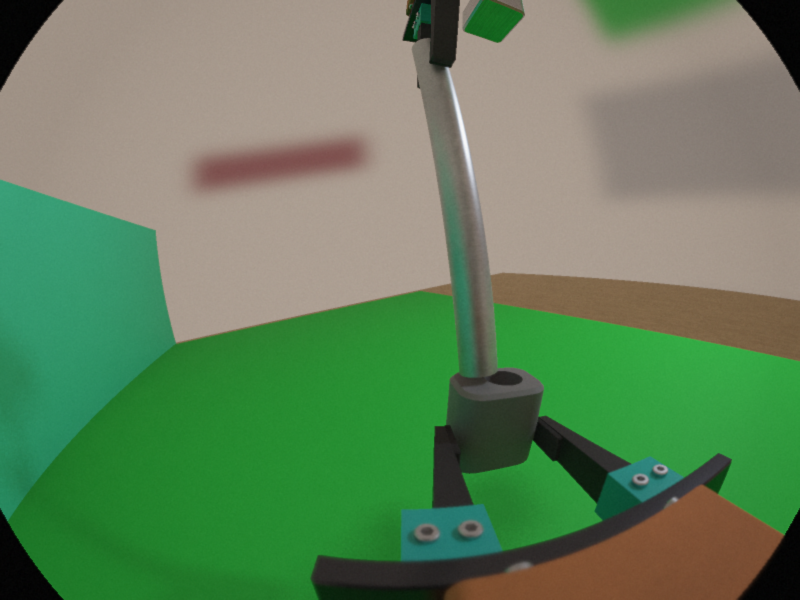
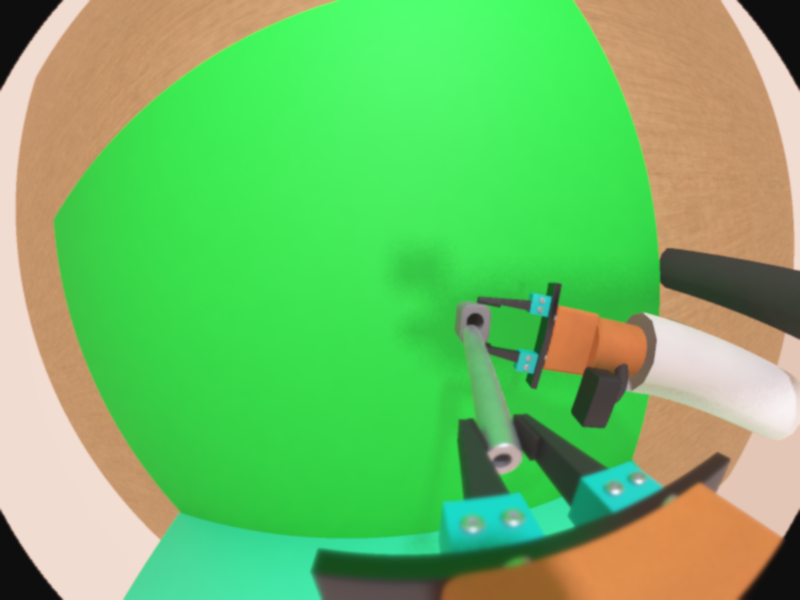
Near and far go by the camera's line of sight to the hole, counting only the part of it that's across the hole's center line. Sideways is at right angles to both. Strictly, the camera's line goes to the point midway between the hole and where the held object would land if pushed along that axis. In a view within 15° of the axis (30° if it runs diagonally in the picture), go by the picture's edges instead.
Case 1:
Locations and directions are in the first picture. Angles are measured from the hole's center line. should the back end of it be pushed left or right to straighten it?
right

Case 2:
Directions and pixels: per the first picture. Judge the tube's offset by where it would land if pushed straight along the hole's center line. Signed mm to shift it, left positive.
-9 mm

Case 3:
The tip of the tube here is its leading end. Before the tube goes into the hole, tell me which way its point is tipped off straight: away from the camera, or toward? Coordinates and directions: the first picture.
Toward

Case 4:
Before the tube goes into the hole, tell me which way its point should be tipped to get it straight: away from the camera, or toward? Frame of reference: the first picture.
Away

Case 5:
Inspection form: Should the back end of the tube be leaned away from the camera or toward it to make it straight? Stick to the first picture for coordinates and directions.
The back end should be leaned 2° toward the camera.
